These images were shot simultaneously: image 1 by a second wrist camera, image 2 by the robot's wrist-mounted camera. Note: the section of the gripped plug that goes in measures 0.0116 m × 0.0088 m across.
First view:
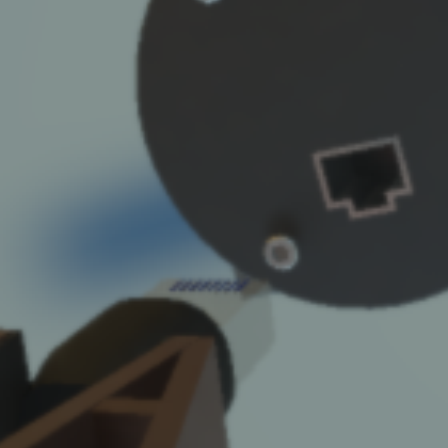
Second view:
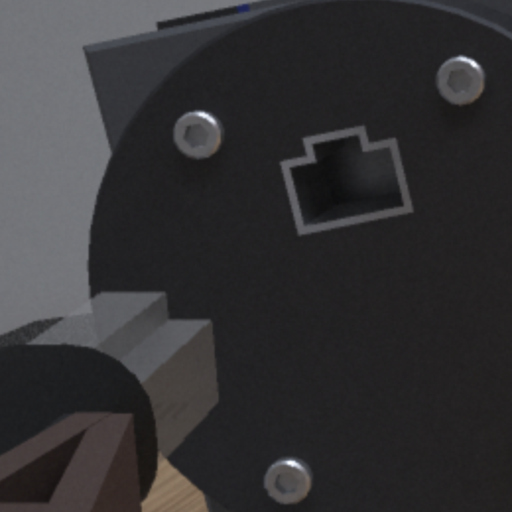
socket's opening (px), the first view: (362, 173)
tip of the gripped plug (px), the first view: (220, 309)
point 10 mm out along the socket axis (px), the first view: (345, 191)
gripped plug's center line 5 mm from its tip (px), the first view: (203, 326)
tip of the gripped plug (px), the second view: (141, 360)
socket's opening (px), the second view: (347, 186)
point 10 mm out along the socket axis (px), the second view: (326, 200)
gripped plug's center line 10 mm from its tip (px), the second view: (87, 407)
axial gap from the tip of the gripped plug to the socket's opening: 63.8 mm
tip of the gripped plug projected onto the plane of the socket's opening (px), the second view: (338, 213)
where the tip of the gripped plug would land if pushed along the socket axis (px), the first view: (368, 152)
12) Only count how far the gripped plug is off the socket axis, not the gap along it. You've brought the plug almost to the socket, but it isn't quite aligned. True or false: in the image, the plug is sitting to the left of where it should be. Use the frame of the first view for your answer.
False
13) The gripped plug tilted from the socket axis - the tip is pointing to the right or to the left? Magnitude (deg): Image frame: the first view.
left, 0.7 degrees
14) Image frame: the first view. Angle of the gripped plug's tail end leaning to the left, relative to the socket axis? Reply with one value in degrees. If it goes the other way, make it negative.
-0.7
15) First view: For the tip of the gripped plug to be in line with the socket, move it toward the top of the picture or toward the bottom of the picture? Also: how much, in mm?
down, 3.3 mm
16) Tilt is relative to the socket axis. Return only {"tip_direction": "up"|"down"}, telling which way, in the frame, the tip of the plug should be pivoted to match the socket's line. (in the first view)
{"tip_direction": "up"}
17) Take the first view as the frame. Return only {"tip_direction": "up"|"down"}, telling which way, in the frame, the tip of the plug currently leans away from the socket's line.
{"tip_direction": "down"}
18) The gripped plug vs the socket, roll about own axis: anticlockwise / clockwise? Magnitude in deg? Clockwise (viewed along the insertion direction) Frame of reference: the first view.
clockwise, 10.9 degrees
